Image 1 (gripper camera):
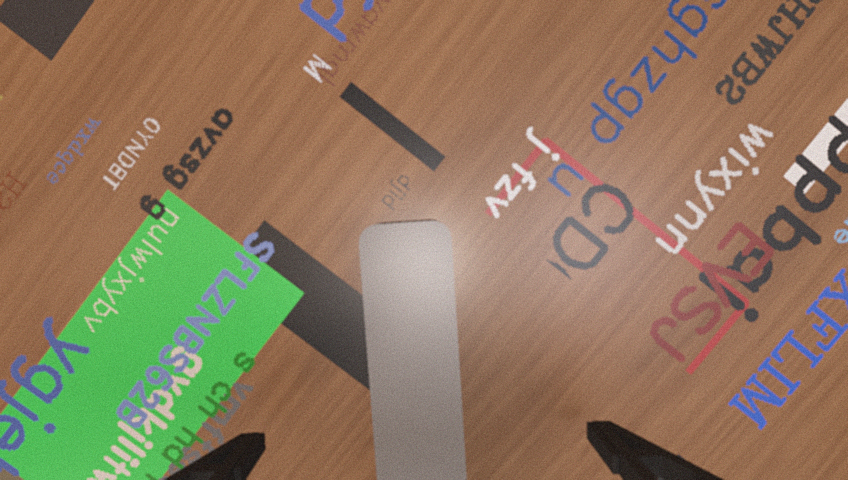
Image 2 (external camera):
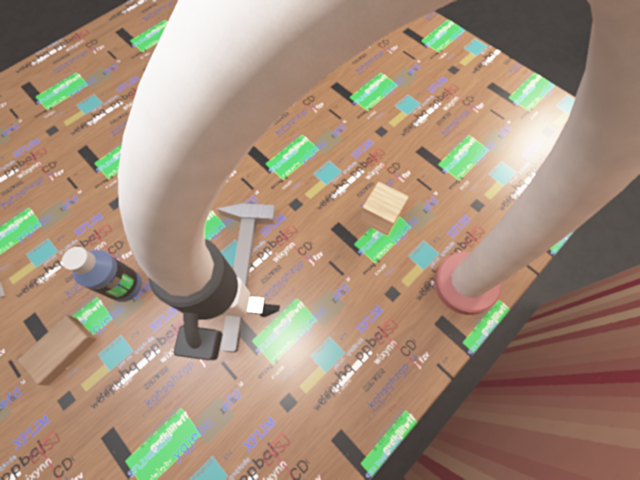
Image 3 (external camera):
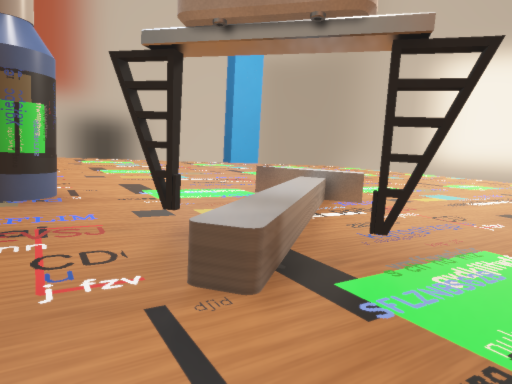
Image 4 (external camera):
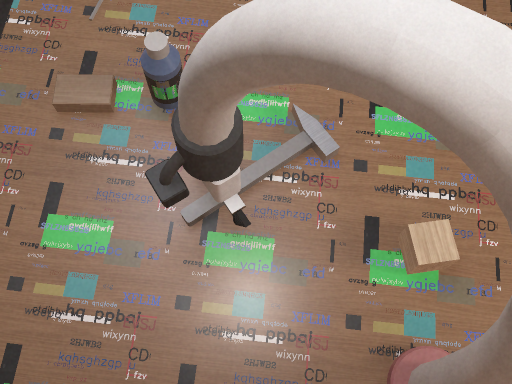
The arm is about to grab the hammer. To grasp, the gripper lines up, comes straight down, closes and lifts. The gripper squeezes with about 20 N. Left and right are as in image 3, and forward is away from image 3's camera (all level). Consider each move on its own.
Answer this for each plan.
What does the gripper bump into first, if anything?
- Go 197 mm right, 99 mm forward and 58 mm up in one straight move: Nothing
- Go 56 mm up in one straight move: Nothing
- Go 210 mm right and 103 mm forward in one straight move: The hammer
